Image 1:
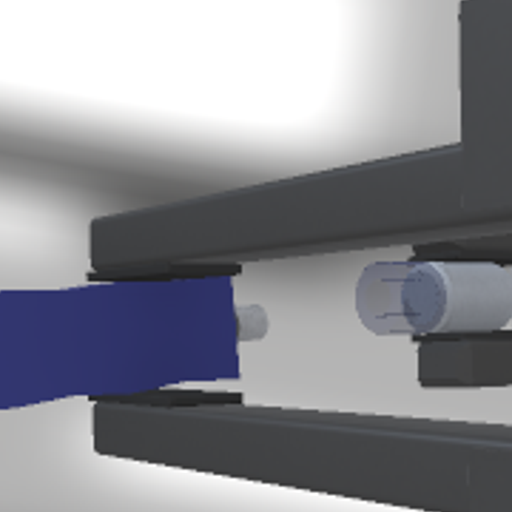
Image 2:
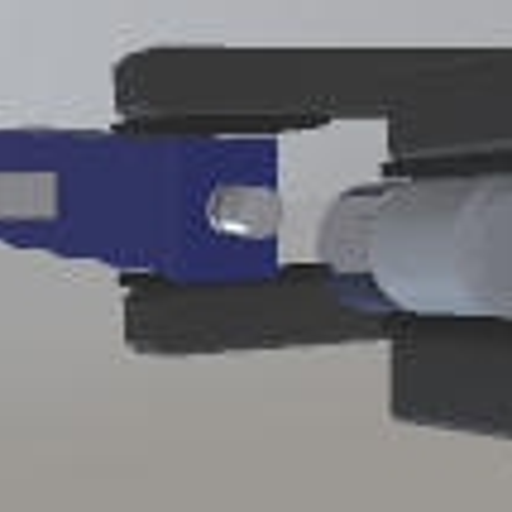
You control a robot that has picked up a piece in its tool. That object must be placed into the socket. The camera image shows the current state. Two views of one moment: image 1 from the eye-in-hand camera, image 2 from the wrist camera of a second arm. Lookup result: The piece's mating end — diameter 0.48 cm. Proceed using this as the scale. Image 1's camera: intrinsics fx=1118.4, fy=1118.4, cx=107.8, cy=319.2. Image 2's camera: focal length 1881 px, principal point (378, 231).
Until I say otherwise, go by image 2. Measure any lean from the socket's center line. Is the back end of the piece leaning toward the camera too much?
Yes
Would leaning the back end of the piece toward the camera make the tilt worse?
Yes
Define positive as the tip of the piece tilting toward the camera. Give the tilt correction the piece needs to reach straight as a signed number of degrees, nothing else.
2
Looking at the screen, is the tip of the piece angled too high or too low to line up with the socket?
Too low
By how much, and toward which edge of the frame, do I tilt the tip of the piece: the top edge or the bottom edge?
4° toward the top edge
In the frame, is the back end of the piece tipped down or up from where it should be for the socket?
up
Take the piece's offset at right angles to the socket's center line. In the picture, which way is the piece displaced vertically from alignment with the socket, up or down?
Up
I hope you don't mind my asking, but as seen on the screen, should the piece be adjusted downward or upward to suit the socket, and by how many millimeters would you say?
Downward, 3.4 mm
